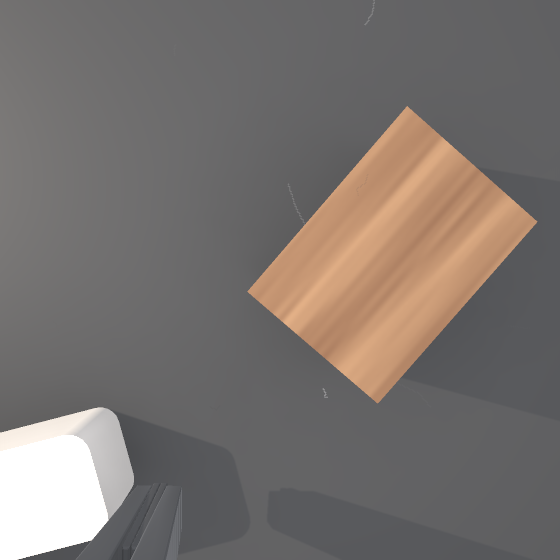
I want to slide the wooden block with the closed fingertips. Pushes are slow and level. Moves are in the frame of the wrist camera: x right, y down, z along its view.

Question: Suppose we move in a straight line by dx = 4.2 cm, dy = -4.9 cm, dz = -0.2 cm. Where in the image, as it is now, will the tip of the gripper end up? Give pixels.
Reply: [343, 293]

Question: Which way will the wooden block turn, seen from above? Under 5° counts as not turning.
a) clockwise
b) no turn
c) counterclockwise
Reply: b

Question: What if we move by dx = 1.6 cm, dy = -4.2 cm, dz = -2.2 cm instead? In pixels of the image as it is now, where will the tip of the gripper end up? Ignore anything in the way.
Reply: [215, 336]
